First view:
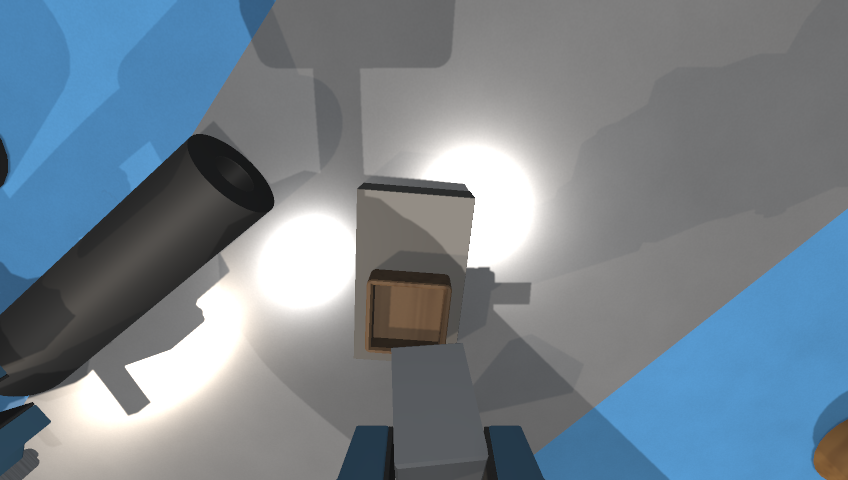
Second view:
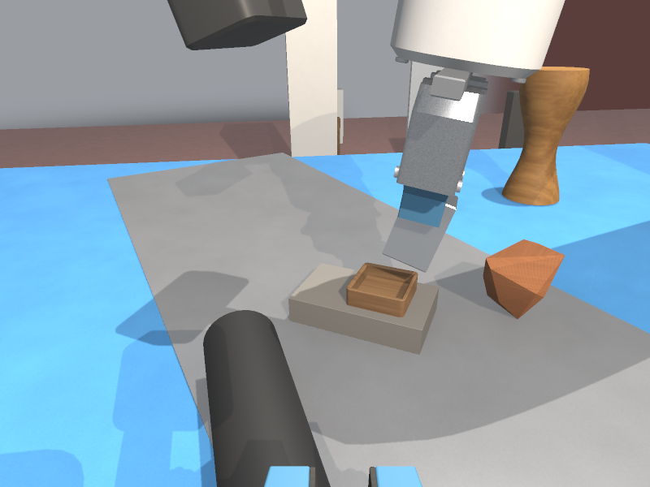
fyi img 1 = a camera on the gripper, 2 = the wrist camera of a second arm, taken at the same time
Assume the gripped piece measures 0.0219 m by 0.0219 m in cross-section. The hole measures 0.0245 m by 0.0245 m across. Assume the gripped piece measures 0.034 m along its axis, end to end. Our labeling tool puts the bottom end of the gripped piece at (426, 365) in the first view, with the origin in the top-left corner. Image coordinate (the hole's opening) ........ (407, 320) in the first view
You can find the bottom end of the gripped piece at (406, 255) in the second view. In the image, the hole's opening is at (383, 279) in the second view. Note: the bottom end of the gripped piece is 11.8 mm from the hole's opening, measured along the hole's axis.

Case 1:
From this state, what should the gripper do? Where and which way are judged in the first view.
Swing the gripped piece's rear end 6° left and 17° to the near side, pivoting on its tip. Twist it 5° clockwise, as seen from its rear end. Shift the gripped piece 7.0 mm left and 9.5 mm to the near side. Then push it straight in.
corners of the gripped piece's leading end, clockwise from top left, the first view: (393, 347), (460, 342), (455, 381), (395, 386)
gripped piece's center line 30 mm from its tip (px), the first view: (438, 467)
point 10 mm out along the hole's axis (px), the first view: (405, 336)
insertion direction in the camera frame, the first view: [0.00, -0.32, 0.95]
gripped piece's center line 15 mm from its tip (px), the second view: (418, 228)
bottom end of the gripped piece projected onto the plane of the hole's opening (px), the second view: (405, 276)
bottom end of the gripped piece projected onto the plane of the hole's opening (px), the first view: (426, 344)

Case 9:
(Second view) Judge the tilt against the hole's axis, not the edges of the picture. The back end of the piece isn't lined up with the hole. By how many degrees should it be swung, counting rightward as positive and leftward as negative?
-18°
